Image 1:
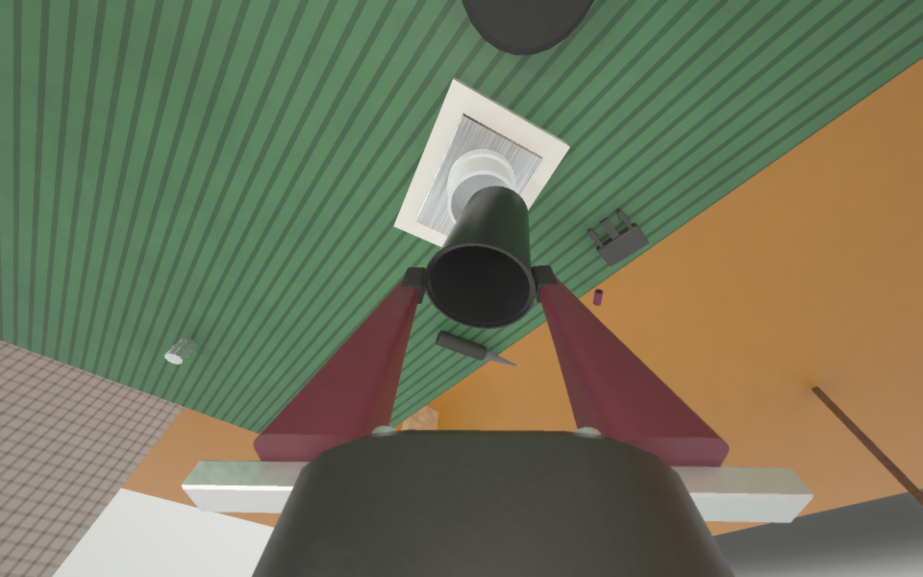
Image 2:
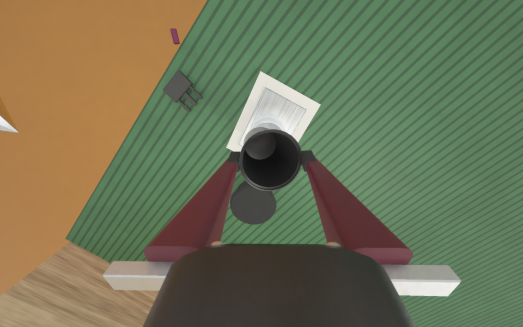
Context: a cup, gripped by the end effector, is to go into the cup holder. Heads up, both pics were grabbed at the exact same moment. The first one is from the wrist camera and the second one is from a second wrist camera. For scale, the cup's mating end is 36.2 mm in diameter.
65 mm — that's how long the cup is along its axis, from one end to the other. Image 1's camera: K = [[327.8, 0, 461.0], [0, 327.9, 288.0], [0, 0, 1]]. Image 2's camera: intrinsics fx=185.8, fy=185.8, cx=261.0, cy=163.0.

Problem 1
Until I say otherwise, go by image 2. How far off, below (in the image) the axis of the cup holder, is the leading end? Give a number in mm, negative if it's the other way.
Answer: 0.9
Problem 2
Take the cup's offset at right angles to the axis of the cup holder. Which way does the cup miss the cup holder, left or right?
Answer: left
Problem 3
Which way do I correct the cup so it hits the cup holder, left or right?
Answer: right
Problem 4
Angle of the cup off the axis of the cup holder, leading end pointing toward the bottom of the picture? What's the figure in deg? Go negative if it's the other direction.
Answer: 4
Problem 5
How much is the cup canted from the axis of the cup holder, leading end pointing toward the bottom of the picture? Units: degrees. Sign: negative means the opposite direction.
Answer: 4
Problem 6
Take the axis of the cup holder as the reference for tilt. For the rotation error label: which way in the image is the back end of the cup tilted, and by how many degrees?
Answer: Right, 10°
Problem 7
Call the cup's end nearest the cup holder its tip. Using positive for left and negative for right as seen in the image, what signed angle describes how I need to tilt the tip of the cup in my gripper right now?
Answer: -10°
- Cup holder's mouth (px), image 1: (482, 205)
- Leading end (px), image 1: (496, 216)
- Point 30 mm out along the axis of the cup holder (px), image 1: (483, 228)
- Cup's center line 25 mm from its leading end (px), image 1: (490, 239)
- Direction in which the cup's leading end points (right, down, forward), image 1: [0.20, -0.65, 0.73]
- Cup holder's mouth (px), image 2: (267, 139)
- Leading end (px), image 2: (260, 144)
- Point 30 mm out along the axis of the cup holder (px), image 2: (267, 147)
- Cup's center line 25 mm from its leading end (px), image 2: (263, 149)
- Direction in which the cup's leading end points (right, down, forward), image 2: [-0.14, -0.30, 0.94]
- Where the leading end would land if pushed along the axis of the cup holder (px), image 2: (260, 140)
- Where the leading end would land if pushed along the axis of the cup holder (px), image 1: (494, 204)
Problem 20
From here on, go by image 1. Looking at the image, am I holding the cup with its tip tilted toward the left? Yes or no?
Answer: No
